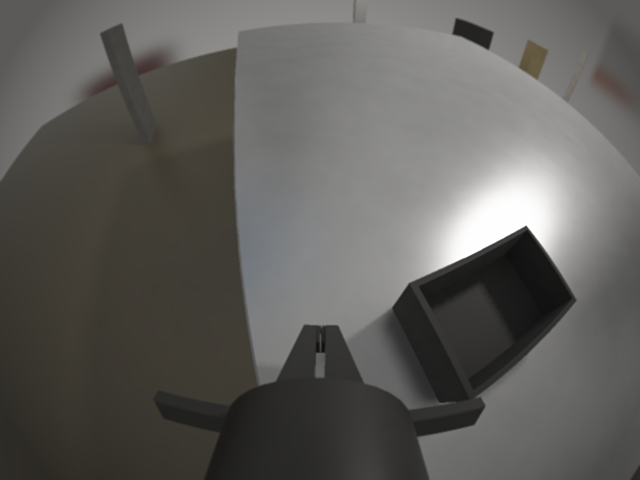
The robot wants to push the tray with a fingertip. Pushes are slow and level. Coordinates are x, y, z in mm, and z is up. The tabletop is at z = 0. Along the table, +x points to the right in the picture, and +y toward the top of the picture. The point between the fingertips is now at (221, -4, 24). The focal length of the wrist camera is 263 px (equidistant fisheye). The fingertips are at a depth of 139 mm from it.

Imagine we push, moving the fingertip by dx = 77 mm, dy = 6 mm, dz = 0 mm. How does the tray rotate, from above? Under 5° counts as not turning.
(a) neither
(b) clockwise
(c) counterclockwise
a
